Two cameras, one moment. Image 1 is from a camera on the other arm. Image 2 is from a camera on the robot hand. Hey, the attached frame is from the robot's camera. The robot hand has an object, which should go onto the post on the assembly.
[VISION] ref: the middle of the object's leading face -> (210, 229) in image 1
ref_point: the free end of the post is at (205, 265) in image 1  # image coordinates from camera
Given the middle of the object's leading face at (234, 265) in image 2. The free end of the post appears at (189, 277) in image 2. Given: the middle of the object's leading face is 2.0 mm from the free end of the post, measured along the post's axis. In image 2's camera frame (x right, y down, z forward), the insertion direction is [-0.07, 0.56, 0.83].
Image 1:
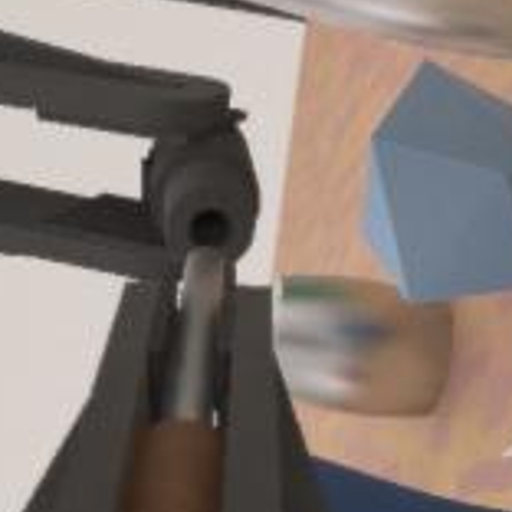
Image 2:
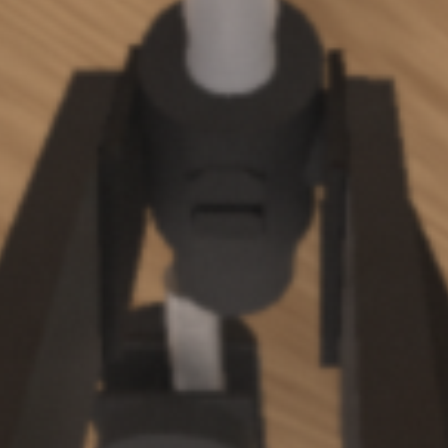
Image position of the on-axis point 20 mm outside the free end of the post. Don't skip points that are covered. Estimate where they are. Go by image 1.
(210, 226)
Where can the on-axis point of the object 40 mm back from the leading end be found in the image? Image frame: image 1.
(199, 157)
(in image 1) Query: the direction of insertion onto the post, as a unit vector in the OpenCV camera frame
[0.07, 0.46, -0.88]
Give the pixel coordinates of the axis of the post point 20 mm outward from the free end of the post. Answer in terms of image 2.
(180, 169)
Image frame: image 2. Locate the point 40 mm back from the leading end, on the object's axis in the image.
(231, 54)
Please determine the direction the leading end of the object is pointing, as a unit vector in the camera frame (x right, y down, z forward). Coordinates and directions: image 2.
[-0.09, 0.48, 0.87]
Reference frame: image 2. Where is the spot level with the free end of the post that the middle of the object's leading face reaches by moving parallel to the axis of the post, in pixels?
(234, 275)
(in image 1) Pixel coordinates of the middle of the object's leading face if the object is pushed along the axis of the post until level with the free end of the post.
(209, 233)
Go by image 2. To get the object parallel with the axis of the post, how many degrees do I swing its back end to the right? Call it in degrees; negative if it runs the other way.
-0.7
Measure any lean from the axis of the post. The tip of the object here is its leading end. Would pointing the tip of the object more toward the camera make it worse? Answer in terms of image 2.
No
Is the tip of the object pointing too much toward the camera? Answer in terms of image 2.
No
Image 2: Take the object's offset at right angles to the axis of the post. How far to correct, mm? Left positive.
5.3 mm
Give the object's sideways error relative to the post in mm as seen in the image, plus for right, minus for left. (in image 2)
+5.3 mm
